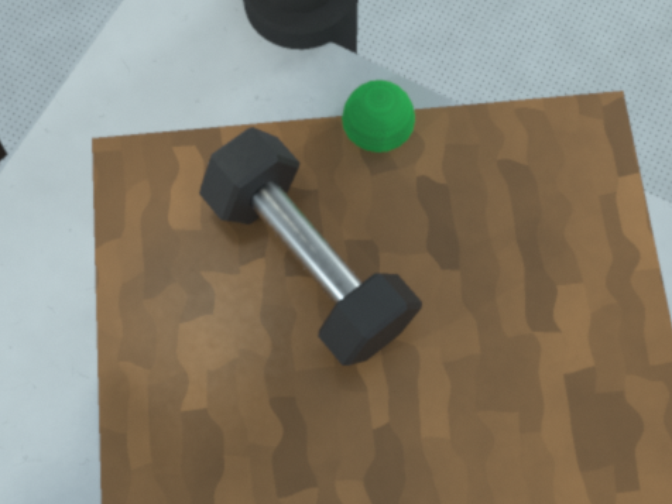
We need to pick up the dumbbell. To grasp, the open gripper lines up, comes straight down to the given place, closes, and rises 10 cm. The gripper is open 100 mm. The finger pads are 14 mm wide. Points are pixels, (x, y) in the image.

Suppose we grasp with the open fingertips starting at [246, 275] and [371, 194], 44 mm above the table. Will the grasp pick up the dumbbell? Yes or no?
No
